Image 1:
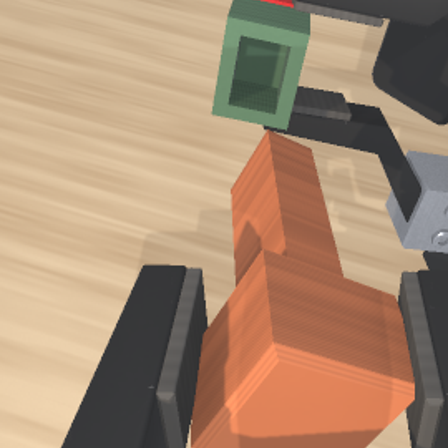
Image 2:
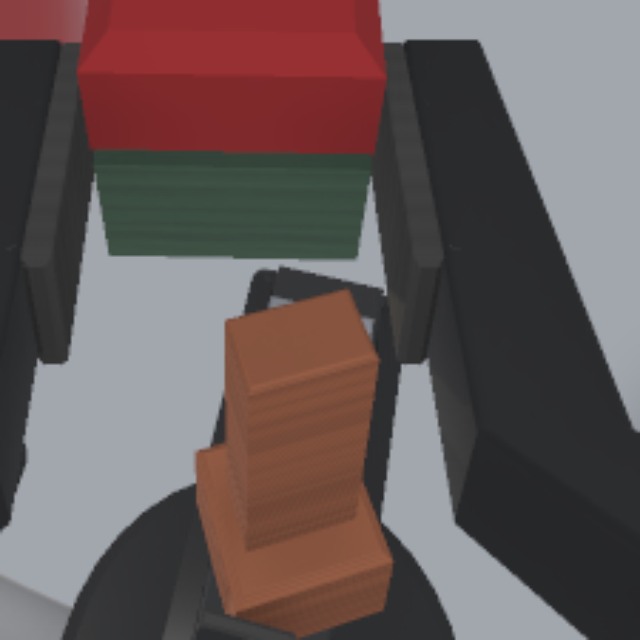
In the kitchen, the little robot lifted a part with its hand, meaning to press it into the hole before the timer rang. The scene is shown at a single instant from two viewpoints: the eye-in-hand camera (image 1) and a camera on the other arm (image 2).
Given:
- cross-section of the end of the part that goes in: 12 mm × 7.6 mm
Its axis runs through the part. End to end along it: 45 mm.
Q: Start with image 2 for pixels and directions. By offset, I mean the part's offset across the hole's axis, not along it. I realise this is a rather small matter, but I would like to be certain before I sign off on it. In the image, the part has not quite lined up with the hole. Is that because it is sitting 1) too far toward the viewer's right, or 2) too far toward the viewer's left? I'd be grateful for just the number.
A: 1
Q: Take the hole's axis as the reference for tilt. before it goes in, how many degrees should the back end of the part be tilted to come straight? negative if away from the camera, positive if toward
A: -8°
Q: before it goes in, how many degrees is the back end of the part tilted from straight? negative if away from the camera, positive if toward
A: +8°
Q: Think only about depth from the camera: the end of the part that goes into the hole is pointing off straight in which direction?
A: Away from the camera
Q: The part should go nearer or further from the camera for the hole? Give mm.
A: Further, 4 mm.
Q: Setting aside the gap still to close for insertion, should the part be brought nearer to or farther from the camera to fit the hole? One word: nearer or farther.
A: farther
